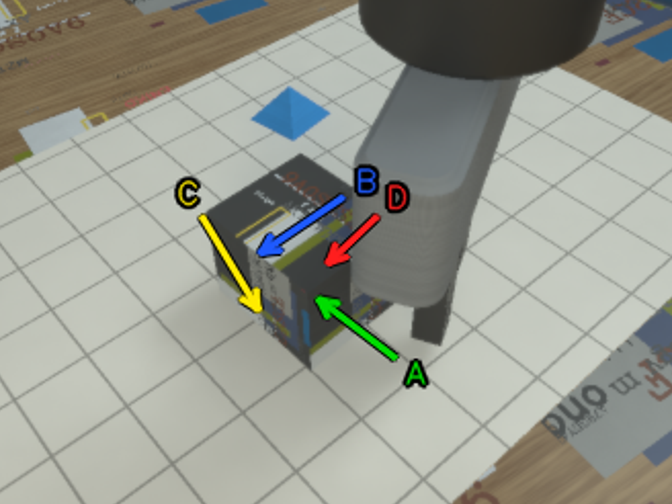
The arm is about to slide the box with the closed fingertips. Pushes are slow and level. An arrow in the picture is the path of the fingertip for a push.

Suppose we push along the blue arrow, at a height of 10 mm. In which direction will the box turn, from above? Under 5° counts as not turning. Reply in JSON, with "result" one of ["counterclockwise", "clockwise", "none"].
{"result": "counterclockwise"}

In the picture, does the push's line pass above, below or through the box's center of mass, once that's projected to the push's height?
Above it

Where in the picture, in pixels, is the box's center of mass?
[305, 258]

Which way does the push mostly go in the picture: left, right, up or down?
left

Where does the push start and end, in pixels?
From [342, 198] to [261, 252]
